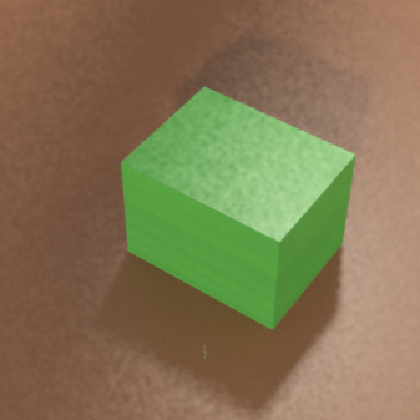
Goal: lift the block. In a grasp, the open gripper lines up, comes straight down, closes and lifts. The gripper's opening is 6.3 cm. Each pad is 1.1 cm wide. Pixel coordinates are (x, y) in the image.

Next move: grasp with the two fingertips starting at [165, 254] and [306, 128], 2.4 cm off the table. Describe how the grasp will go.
It's held firmly, and lifts cleanly.
